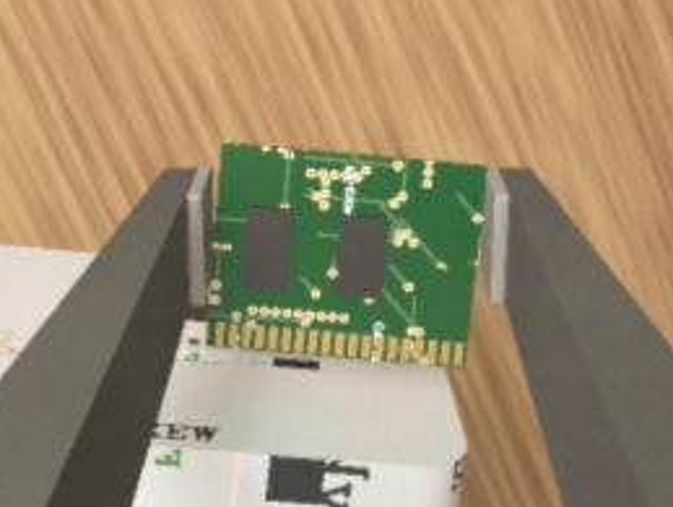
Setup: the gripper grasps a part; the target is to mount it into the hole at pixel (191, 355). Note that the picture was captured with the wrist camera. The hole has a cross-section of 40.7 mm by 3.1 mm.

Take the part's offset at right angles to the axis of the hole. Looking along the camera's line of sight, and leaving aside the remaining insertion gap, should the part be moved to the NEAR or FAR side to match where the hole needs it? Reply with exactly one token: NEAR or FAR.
FAR
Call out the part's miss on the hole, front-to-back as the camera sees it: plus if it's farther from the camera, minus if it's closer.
-5.9 mm
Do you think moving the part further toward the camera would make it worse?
Yes
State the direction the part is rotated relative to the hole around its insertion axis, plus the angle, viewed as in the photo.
clockwise, 3°
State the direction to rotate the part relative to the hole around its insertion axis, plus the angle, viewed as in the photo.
counterclockwise, 3°
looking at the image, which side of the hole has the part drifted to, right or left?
right
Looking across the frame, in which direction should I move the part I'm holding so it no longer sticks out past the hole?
To the left.
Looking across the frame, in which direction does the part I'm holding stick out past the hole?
To the right.
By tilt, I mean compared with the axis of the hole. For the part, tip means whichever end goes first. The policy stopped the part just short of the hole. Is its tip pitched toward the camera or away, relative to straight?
Its tip is pitched toward the camera.
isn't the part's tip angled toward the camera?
yes
